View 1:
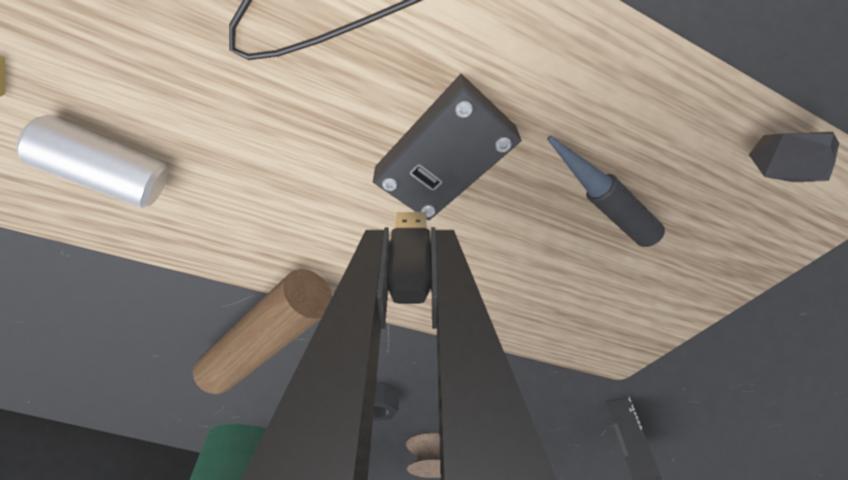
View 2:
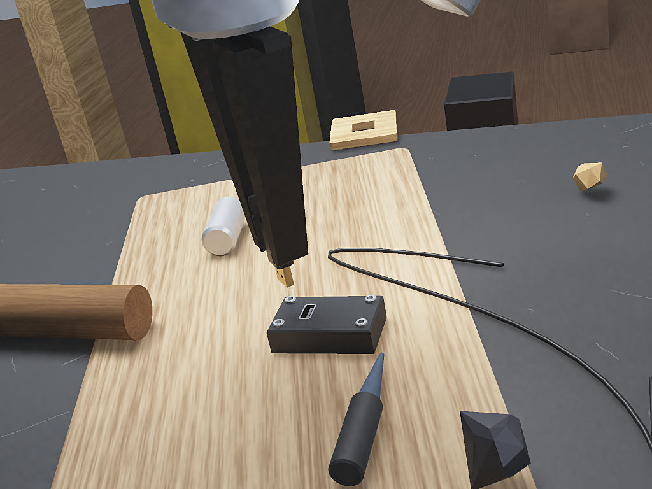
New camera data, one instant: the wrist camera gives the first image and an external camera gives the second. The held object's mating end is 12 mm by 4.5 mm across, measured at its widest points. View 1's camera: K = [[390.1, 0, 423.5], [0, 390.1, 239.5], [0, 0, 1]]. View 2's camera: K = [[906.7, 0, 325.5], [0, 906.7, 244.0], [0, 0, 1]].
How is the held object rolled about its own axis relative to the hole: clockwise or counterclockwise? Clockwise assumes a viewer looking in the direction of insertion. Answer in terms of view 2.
counterclockwise
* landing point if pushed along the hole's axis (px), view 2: [292, 311]
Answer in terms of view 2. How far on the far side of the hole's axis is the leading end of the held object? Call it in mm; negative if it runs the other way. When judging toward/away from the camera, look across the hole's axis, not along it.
3.6
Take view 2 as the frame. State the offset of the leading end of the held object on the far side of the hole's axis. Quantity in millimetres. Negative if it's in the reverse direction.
3.6
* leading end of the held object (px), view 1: [411, 216]
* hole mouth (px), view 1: [426, 177]
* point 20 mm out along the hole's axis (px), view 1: [426, 206]
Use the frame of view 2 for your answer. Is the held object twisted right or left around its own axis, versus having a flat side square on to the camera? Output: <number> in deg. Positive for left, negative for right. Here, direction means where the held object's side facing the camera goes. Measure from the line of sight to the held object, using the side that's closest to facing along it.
-18.1
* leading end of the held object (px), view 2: [285, 282]
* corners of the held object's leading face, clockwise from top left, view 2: [277, 279], [285, 276], [294, 284], [286, 288]
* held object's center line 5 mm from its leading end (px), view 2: [283, 273]
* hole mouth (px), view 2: [307, 311]
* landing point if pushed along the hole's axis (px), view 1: [412, 189]
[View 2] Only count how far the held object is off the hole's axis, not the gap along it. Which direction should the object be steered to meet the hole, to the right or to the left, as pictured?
It should be steered to the right.
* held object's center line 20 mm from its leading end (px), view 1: [410, 250]
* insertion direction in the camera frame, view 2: [0.17, 0.87, 0.47]
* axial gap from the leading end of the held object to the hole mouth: 18.3 mm
